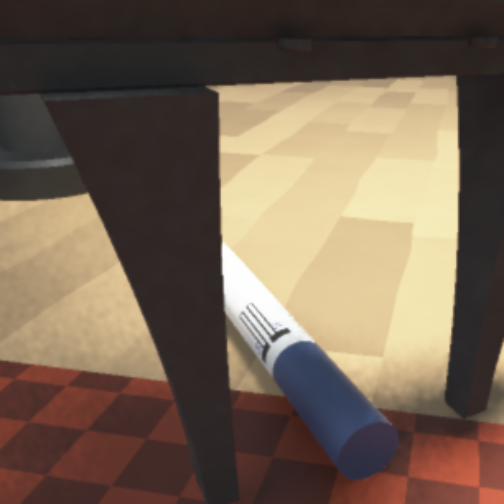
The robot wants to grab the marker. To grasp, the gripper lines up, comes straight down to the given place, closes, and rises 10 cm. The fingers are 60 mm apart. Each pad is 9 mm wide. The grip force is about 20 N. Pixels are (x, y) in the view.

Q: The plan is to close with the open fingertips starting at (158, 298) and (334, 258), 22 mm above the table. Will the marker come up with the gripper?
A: No
